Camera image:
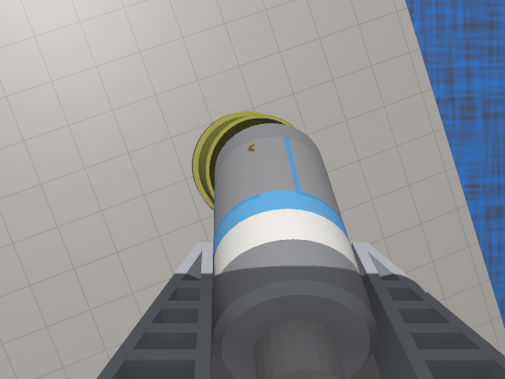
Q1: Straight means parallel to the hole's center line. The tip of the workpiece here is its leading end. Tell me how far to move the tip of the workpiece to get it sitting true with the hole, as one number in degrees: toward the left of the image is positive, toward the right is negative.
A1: 8°

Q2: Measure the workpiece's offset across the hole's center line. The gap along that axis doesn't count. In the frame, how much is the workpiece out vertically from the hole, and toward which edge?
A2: 1 mm, toward the top edge

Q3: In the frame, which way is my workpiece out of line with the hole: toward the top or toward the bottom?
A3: top

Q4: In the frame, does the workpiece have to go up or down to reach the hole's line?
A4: It has to go down in the frame.

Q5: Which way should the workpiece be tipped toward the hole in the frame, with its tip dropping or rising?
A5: dropping
